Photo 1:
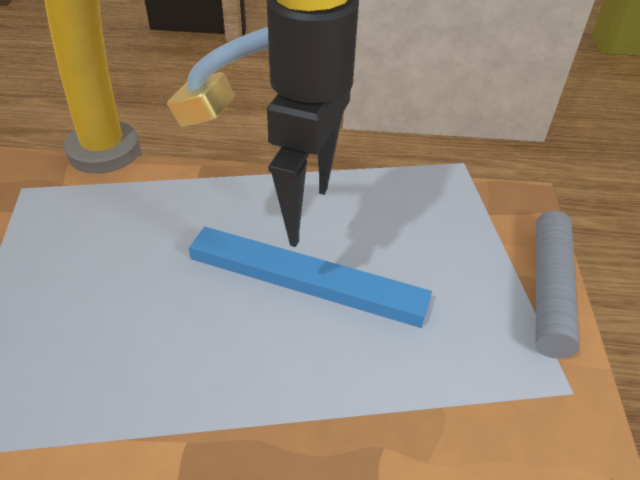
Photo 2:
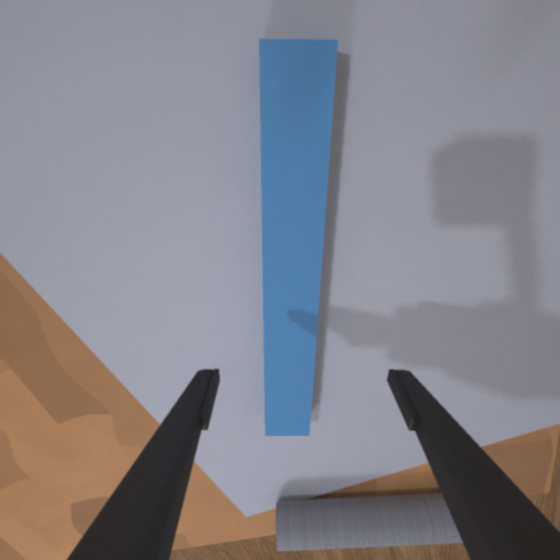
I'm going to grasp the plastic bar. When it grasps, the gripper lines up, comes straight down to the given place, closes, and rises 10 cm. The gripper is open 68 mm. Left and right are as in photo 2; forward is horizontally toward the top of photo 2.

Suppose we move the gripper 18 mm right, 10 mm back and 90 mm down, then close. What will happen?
A finger hits the plastic bar on the way in.

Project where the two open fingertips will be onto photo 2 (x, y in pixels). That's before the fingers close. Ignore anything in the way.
(270, 293) and (368, 294)

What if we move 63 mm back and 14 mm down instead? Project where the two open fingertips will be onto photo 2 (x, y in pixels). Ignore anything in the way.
(234, 446) and (361, 446)
